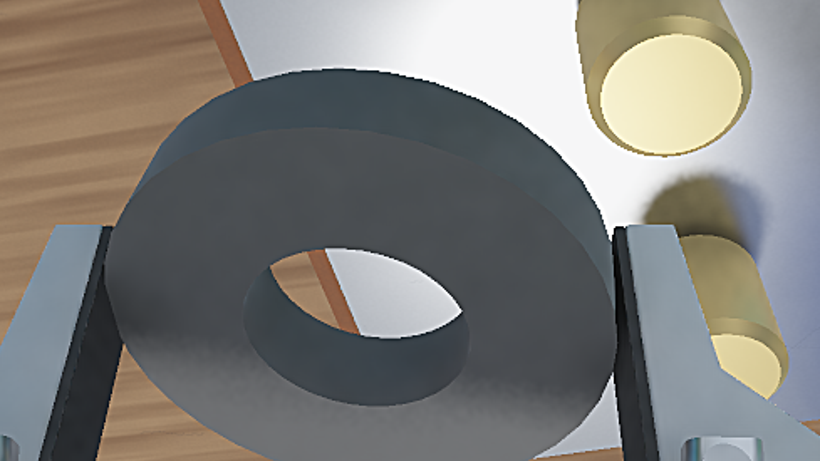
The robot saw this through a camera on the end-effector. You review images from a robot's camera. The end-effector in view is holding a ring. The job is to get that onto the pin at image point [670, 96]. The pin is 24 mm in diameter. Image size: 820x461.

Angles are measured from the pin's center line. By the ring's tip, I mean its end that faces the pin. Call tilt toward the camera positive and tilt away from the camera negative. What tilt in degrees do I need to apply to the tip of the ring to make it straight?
-4°
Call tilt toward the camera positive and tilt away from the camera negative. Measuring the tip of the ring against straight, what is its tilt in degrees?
+4°
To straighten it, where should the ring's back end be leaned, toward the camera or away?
It should be leaned toward the camera.
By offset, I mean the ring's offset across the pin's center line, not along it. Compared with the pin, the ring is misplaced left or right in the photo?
Left
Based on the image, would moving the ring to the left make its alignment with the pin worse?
Yes
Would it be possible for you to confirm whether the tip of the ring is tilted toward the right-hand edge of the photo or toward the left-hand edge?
It is tilted toward the right-hand edge.
